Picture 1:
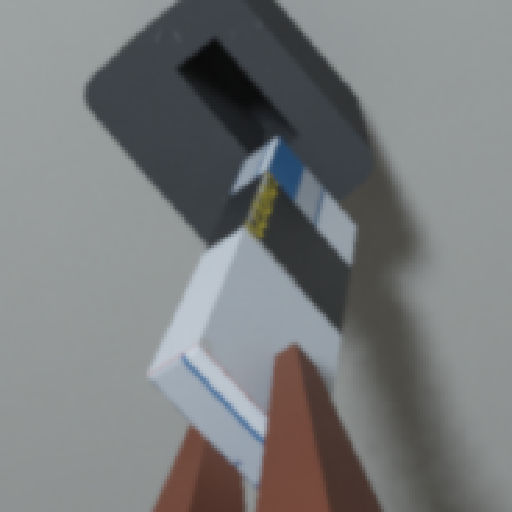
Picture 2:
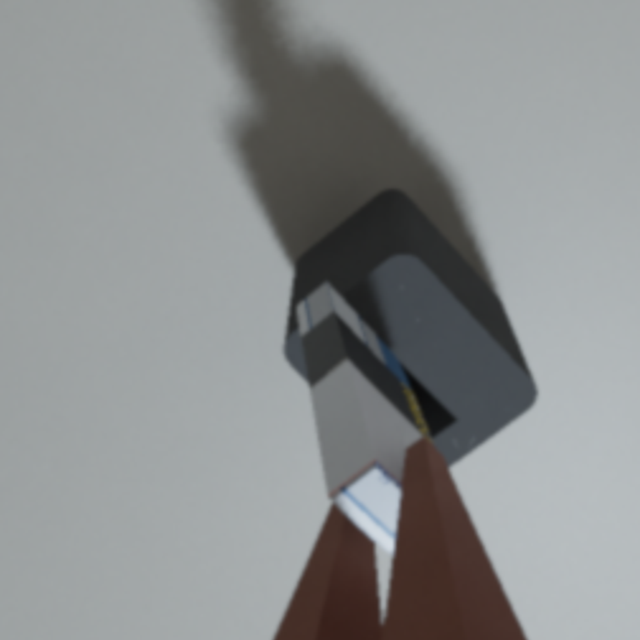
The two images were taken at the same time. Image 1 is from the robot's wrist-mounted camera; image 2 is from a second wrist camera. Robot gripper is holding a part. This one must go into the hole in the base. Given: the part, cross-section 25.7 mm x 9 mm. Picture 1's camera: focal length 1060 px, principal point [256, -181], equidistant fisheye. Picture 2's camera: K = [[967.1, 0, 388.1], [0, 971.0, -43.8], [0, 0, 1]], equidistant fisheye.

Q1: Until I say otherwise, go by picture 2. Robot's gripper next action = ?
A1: Swing the part's back end 5.7° left and 4.1° away from the camera, pivoting on its leading end. Shift the part 1.2 cm right and 2.0 cm away from the camera. Then push it straight in.
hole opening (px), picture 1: [237, 102]
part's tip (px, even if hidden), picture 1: [301, 193]
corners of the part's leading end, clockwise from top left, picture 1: [250, 160], [279, 139], [352, 225], [323, 245]
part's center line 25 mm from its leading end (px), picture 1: [288, 241]
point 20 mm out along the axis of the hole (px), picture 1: [231, 124]
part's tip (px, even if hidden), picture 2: [347, 332]
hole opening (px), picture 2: [404, 397]
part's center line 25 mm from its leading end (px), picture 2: [359, 373]
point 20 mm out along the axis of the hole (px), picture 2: [409, 439]
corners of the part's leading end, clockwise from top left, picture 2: [300, 305], [326, 284], [393, 357], [368, 378]
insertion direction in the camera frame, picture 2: [-0.04, -0.05, 1.00]
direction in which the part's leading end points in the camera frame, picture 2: [-0.14, 0.03, 0.99]
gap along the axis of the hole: 0.2 cm
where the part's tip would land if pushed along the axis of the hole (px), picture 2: [347, 328]
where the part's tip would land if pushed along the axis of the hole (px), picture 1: [301, 189]
